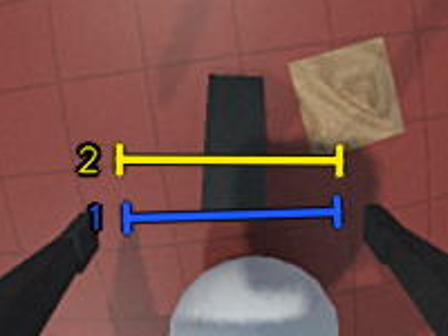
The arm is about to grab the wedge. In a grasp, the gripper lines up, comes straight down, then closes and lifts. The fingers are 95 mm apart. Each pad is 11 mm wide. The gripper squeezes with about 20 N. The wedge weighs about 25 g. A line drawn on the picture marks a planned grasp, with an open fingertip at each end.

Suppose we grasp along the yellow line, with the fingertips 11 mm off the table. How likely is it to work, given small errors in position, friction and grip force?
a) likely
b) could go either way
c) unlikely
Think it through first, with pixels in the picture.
Open fingertips: (119, 159) and (339, 160)
Way in: clear.
The fingers overlap it by 24 mm from their tips.
Width at the pads: 23 mm
Once gripped, the pads press on it head-on.
Weight: about 25 g
Center of mass: (233, 156), 3 mm horizontally from the middle of where it's gripped
The pads can hold that.
Answer: a
